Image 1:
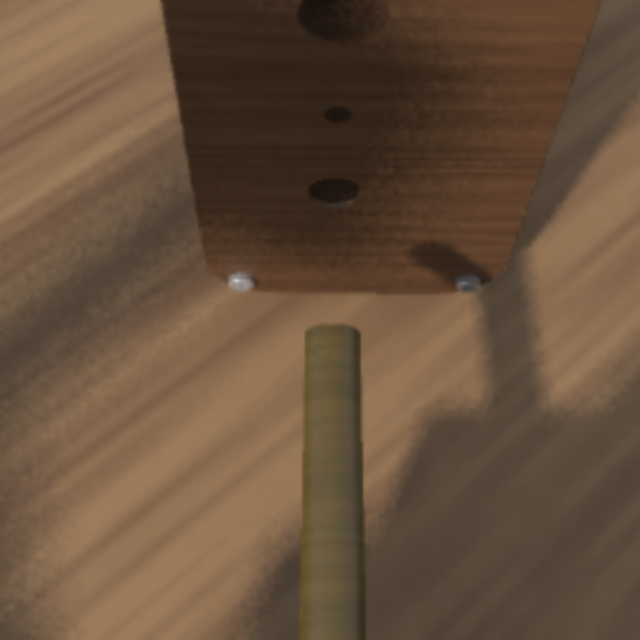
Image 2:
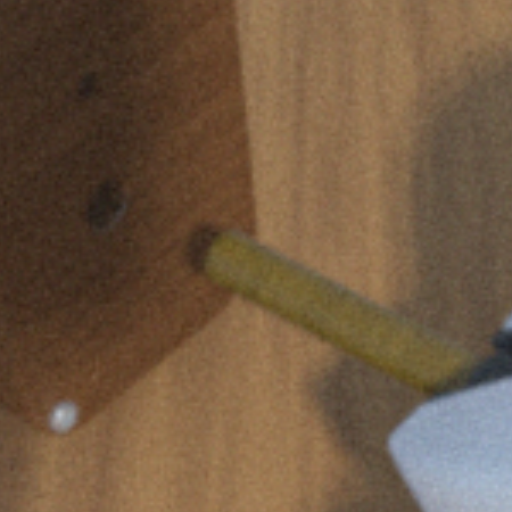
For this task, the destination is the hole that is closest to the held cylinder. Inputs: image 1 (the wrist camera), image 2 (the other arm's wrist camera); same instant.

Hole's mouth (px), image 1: (334, 193)
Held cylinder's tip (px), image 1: (332, 334)
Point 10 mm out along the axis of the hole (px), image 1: (333, 260)
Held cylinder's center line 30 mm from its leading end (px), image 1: (333, 615)
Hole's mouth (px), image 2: (107, 205)
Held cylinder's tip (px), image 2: (224, 255)
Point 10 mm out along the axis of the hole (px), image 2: (163, 235)
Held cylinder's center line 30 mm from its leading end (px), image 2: (422, 359)
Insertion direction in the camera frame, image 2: [-0.75, -0.36, 0.56]
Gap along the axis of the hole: 20.9 mm
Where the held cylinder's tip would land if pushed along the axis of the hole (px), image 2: (104, 191)
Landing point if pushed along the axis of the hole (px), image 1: (332, 184)

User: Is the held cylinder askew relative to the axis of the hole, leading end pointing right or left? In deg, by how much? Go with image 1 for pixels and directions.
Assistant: 0°

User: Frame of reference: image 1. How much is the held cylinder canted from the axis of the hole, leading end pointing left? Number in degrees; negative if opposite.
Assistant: 0

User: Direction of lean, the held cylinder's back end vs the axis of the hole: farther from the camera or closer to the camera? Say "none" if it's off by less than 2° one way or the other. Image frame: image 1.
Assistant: none

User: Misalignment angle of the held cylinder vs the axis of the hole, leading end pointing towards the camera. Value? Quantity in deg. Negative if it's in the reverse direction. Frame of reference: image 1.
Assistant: 0

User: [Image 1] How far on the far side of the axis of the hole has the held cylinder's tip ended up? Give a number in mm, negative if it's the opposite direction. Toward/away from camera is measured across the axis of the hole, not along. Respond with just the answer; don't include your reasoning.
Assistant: -2.5

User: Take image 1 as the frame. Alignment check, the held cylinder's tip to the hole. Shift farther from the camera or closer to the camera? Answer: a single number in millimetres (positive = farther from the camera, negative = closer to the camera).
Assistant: 2.5

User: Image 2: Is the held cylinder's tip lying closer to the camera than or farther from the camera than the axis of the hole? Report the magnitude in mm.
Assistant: Closer, 2.1 mm
